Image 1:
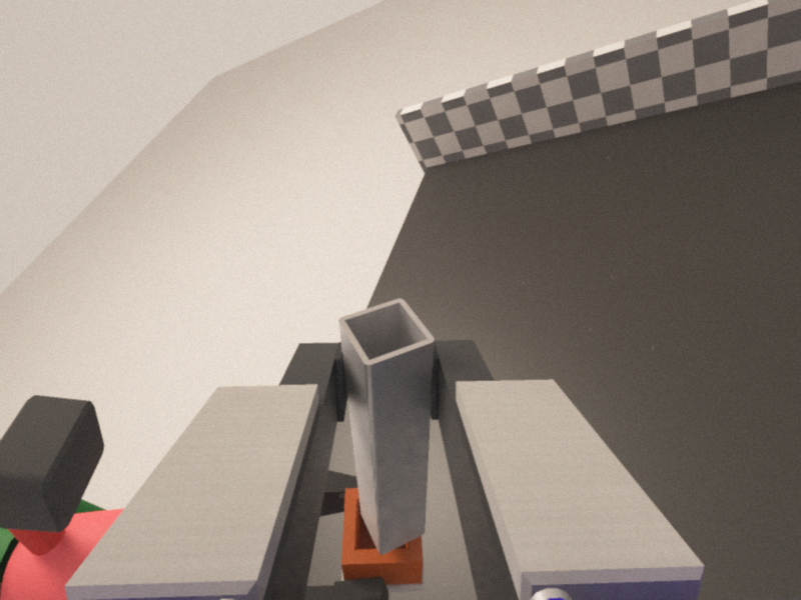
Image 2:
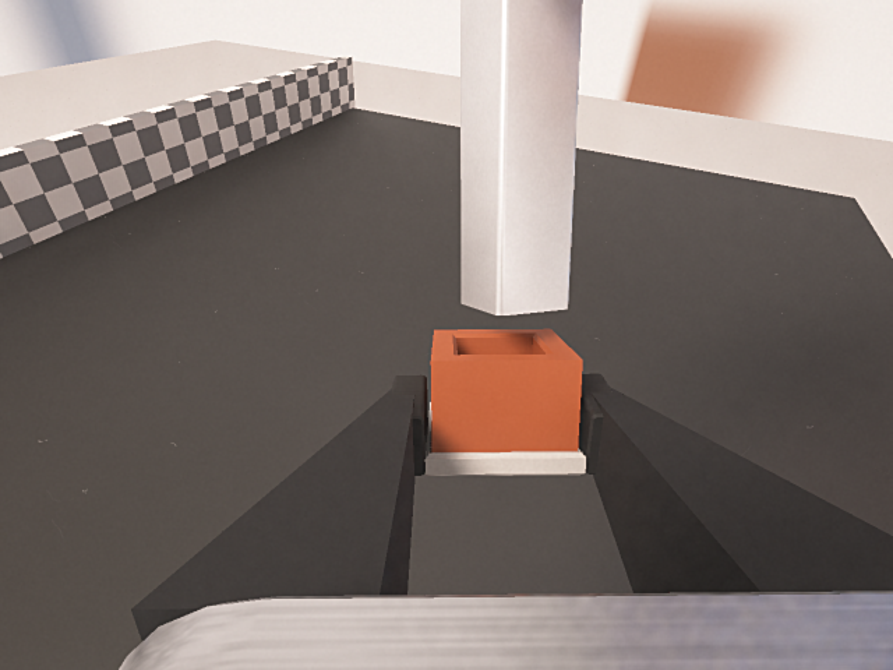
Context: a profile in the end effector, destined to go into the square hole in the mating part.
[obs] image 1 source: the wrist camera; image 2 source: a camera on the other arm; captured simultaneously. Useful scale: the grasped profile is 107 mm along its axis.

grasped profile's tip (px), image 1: (392, 522)
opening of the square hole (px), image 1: (382, 523)
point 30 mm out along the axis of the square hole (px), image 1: (380, 485)
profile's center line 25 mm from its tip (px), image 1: (391, 489)
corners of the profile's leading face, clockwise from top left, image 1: (359, 511), (403, 491), (426, 532), (380, 556)
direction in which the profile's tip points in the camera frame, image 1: [0.01, 0.77, 0.64]
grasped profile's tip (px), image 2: (512, 305)
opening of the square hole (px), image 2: (498, 342)
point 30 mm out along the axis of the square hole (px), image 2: (500, 216)
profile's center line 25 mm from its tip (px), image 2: (514, 202)
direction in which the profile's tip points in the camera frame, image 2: [0.01, 0.97, 0.23]
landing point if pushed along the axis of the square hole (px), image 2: (511, 338)
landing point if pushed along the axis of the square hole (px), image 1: (392, 531)
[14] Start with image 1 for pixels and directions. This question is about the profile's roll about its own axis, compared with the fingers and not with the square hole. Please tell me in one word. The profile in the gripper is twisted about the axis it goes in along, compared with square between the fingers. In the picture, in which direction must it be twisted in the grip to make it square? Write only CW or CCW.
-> CW
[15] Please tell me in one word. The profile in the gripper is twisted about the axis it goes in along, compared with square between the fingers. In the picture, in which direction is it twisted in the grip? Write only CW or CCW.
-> CCW
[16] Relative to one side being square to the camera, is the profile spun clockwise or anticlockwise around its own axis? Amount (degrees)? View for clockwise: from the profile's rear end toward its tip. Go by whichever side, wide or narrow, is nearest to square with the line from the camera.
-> 24° anticlockwise
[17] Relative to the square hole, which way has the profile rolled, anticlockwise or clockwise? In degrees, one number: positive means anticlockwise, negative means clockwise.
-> 25
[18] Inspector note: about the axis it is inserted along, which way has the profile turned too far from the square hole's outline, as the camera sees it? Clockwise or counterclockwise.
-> counterclockwise
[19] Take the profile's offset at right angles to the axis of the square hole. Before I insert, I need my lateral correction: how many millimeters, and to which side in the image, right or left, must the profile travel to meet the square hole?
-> 4.3 mm, left
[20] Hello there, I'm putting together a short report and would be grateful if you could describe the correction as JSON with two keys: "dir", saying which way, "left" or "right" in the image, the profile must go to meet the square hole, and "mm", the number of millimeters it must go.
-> {"dir": "left", "mm": 4.3}
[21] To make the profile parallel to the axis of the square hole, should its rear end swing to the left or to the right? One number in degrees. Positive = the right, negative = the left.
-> 1
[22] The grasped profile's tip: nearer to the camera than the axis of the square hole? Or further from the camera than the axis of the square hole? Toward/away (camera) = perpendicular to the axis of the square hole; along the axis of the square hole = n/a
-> nearer
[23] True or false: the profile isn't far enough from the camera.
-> True
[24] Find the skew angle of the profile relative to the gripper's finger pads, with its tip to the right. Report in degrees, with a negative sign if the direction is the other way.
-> 1
